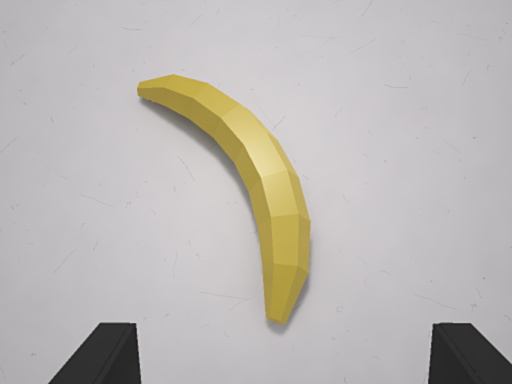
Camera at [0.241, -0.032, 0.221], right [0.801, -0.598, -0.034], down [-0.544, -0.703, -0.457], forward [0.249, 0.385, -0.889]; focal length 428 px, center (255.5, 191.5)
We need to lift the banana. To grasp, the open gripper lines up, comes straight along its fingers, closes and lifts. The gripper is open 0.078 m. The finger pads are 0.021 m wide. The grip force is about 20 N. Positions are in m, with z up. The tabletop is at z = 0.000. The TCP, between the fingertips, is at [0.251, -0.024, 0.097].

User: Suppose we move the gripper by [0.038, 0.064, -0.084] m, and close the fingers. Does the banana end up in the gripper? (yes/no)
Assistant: yes

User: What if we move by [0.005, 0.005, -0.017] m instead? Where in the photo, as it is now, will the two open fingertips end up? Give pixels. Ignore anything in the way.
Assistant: [161, 338] and [411, 338]
